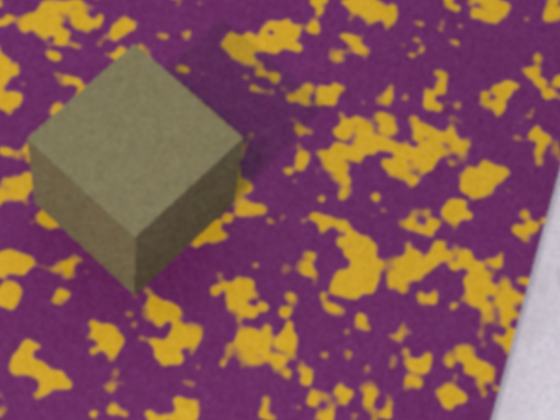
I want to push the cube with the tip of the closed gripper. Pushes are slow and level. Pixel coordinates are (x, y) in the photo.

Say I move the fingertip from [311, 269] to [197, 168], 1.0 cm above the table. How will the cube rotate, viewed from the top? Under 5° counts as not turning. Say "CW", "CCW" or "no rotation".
CCW
